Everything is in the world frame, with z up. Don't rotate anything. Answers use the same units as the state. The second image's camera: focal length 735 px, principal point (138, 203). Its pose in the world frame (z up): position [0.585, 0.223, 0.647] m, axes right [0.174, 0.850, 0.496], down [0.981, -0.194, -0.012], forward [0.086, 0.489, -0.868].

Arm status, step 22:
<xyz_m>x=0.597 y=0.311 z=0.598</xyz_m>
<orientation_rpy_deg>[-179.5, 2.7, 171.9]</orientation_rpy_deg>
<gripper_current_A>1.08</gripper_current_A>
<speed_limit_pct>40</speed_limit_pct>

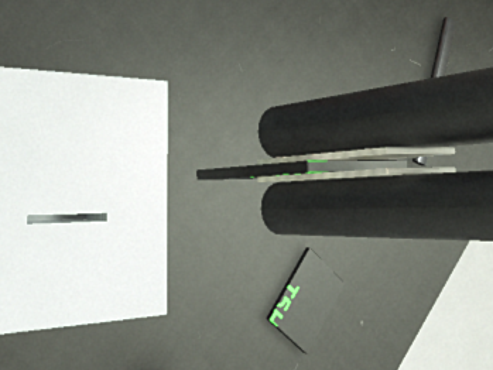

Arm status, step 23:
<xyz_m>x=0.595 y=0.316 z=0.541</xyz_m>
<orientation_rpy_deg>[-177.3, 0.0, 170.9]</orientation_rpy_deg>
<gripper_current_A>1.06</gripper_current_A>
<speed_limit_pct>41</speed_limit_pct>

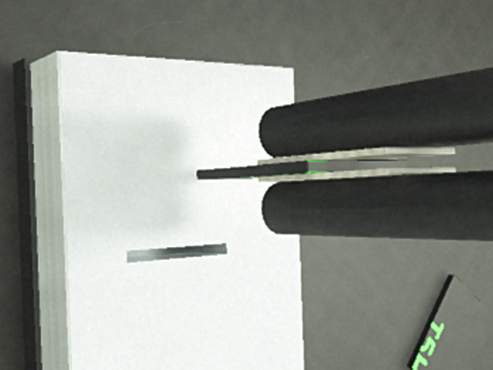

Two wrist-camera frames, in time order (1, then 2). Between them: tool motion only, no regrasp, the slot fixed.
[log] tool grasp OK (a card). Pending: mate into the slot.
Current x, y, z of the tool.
x=0.595 y=0.316 z=0.541

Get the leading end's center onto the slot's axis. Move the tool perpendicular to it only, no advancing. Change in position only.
x=0.013 y=-0.017 z=0.000
